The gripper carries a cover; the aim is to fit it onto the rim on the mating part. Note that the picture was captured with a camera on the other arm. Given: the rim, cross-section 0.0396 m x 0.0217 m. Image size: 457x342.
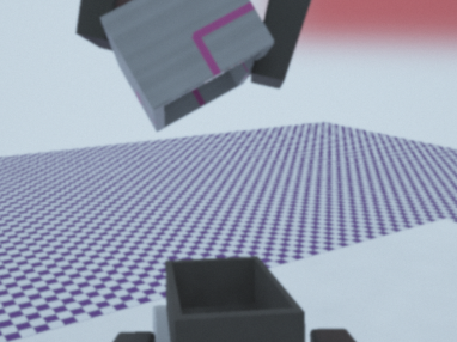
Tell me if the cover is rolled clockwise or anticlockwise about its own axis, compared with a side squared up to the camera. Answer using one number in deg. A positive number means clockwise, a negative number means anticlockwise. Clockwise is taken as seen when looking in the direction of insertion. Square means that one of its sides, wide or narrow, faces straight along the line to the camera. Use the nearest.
-8

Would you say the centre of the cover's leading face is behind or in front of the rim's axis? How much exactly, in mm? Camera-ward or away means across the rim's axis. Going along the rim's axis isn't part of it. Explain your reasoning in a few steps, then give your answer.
Leading end at [206, 94], rim at [223, 282]
Gap along the axis ≈ 38.1 mm
Pushed straight on, it lands at [209, 255]
Its miss has a component of 26.9 px away from the viewer
Scale that way ≈ 1.2 px/mm
Offset = 26.9 / 1.2 = 22.4 mm
Answer: Behind, 22.4 mm

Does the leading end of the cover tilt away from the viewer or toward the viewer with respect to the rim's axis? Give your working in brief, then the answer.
If it were straight, the cover would be seen about 92° from end-on
It's seen about 96° from end-on
Its tail end leans 96 - 92 = 4° away from the viewer, so its leading end points toward the viewer
Answer: Toward

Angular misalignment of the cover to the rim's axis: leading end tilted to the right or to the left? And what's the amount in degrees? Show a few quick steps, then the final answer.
Leading end at [206, 94]
20 mm back along its center line: [164, 21]
If it were straight, that would be at [205, 9]
The difference has a component of 41.1 px to the left
At about 4.25 px/mm, that's 41.1 / 4.25 = 9.7 mm
Its tail end leans asin(9.7 / 20) = 29° that way, so its leading end points to the right
Answer: Right, 29 deg

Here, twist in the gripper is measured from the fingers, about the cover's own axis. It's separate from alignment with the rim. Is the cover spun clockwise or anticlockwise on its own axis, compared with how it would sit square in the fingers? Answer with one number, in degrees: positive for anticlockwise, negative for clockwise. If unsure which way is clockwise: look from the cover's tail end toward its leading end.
10
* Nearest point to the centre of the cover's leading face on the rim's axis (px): [220, 89]
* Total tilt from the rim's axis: 29 deg
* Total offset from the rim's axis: 22.7 mm
